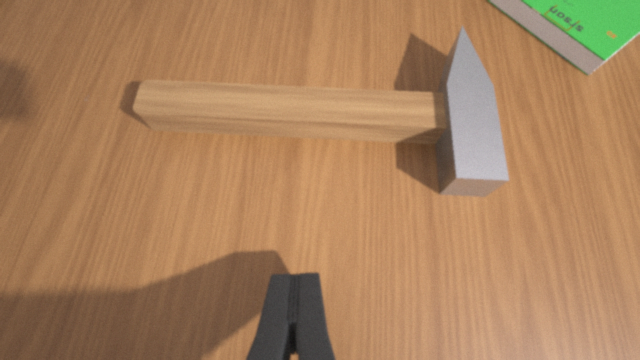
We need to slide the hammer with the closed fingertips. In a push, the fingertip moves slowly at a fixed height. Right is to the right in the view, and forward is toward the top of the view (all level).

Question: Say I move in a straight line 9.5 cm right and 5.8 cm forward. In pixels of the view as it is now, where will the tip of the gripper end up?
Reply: (499, 159)

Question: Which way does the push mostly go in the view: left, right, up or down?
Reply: right

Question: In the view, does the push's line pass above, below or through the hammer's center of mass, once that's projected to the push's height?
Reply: Below it

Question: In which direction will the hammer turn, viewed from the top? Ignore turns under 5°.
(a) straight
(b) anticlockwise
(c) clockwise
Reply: b

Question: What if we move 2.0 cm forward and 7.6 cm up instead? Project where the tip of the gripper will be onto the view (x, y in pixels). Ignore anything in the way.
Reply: (273, 175)

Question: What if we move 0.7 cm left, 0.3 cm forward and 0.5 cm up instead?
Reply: (278, 279)
